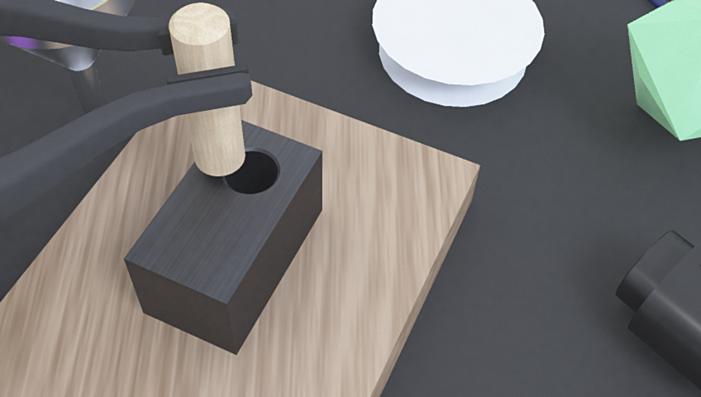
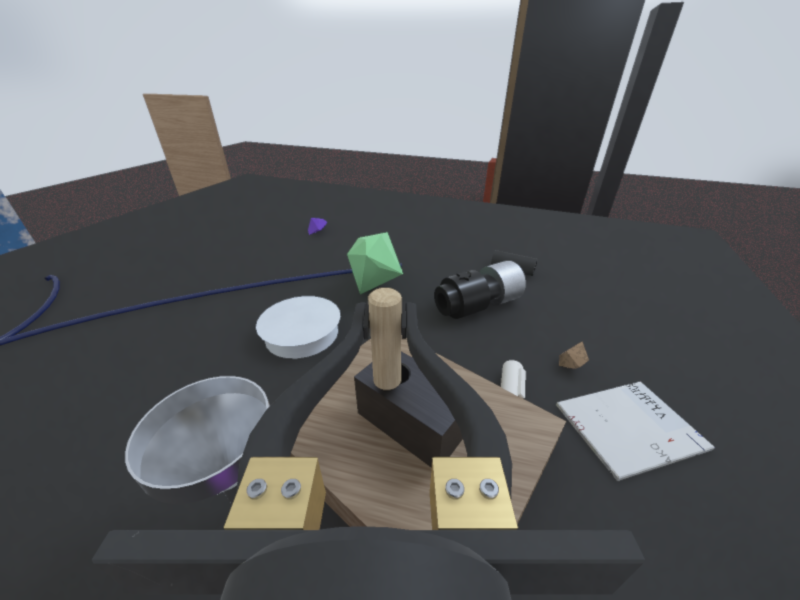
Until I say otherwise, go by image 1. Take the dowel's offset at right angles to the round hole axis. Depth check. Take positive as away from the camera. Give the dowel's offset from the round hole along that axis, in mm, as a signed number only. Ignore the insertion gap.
+3
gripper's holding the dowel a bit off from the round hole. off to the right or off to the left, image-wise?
to the left
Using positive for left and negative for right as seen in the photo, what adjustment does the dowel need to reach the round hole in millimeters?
-8 mm
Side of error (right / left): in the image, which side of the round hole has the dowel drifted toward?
Left
